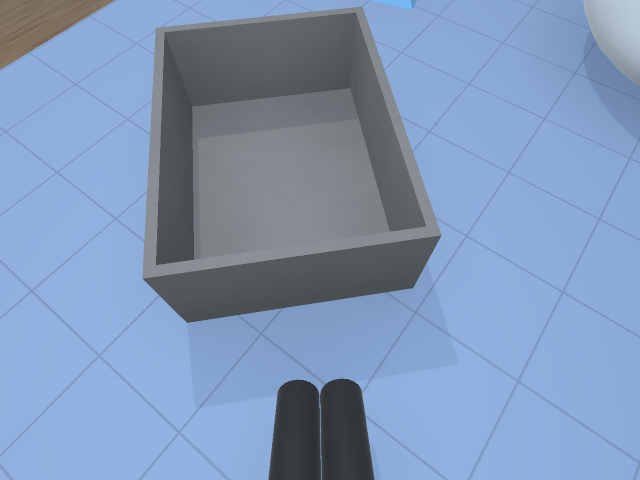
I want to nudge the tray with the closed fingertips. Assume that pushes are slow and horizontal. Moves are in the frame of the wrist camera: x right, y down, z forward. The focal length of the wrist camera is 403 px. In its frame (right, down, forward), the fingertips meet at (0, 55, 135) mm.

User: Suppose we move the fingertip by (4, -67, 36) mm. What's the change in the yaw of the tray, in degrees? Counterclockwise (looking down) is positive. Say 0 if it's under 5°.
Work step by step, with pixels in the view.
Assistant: The push goes from (319, 402) to (329, 210).
In the view, it goes mostly up.
The center of mass is at (281, 162).
The push's line passes right of the center of mass.
Pushing up, right of the center of mass, turns it counterclockwise.
Answer: 8

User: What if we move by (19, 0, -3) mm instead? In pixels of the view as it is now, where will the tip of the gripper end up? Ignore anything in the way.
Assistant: (378, 405)

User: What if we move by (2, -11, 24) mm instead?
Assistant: (325, 349)

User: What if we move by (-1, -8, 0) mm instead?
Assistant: (317, 379)
